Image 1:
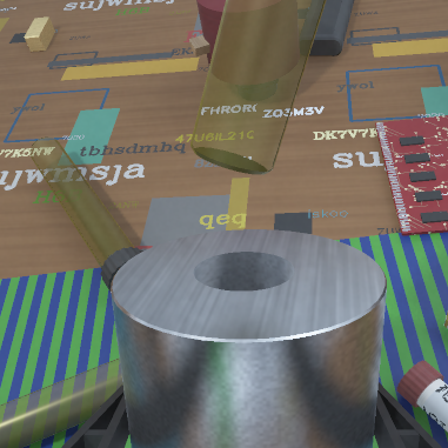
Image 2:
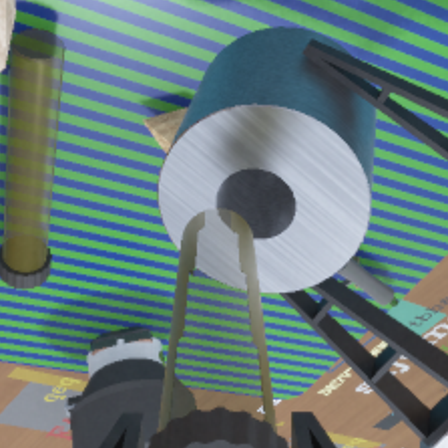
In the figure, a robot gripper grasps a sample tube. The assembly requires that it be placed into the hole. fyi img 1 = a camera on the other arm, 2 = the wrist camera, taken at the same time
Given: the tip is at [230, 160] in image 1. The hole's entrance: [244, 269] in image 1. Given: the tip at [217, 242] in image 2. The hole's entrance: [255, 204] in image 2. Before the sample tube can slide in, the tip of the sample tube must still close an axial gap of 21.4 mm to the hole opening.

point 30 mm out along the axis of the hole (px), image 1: [240, 121]
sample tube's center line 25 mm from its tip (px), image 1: [267, 30]
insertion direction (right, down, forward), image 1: [0.02, 0.91, 0.41]
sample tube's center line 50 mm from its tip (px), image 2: [217, 320]
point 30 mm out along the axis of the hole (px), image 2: [238, 268]
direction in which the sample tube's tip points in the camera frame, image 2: [-0.01, -0.29, 0.96]
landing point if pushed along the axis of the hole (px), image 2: [231, 198]
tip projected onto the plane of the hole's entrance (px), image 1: [234, 259]
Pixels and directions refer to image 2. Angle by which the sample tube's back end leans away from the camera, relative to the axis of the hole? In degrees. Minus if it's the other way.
-17
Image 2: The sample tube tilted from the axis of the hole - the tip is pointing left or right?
left
